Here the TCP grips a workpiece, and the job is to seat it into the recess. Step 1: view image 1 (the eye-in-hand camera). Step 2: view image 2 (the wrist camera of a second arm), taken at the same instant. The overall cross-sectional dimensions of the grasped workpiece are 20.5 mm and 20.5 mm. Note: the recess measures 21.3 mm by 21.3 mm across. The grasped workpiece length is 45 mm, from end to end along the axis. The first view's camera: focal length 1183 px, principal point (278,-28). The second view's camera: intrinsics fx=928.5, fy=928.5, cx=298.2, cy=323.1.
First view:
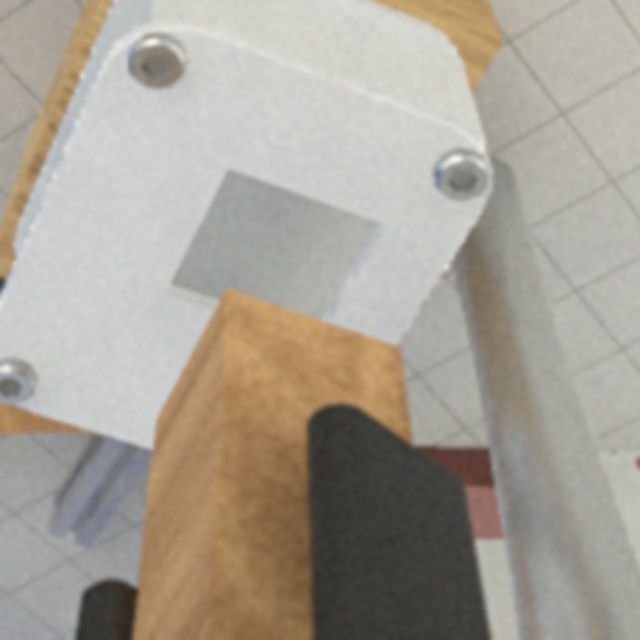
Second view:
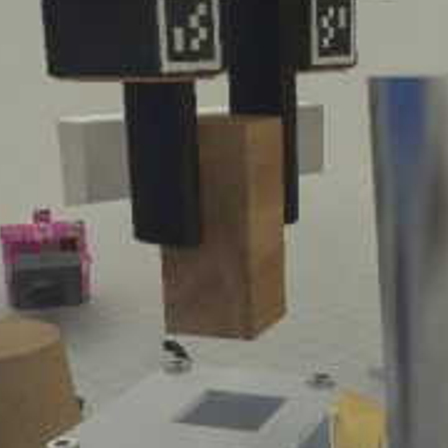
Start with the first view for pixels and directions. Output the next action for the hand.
It's lined up and straight, so slide it straight in.
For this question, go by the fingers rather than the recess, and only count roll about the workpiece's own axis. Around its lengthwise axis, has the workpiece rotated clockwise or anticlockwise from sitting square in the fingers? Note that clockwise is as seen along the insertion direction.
anticlockwise
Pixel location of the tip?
(276,382)
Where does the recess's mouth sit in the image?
(273,260)
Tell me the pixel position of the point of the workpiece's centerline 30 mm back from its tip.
(277,637)
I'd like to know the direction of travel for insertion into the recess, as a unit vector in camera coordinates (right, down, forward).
[0.00, -0.44, 0.90]
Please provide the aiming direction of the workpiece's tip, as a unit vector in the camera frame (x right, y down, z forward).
[-0.01, -0.43, 0.90]
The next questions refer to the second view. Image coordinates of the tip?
(227,324)
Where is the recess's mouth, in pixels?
(229,409)
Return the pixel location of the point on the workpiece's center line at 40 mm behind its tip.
(220,143)
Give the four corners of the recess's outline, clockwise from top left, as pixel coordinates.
(167,421), (207,389), (288,398), (255,432)
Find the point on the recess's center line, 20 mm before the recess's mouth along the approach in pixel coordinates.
(226,326)
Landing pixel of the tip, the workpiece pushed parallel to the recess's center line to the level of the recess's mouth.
(231,409)
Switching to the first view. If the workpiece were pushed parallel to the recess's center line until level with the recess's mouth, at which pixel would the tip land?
(275,260)
